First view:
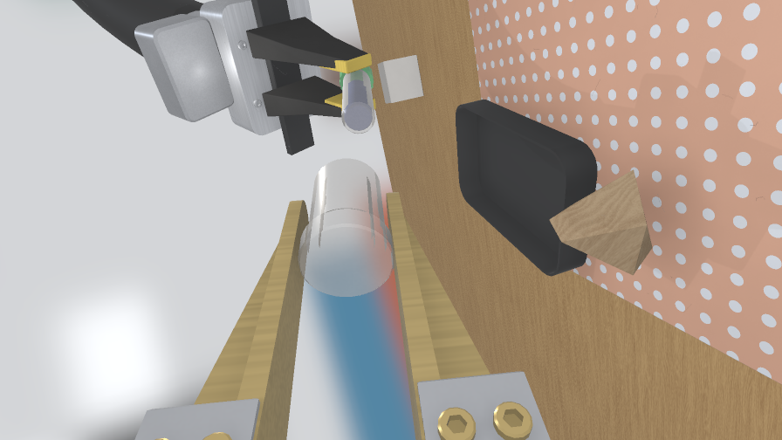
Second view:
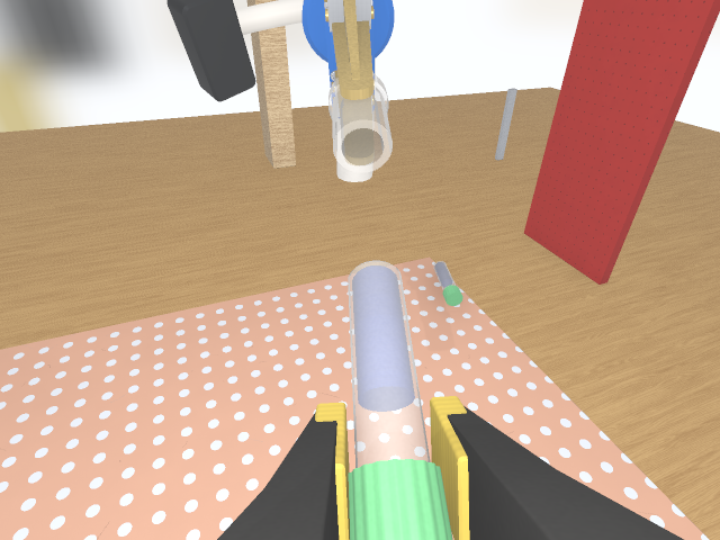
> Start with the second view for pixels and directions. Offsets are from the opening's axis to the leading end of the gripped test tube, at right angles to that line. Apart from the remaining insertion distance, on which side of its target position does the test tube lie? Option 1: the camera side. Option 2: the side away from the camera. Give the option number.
2
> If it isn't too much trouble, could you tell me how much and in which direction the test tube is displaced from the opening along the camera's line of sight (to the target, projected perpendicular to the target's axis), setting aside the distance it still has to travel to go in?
4.7 mm away from the camera
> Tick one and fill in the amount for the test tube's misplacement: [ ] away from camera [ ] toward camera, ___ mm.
Away from camera, 4.7 mm
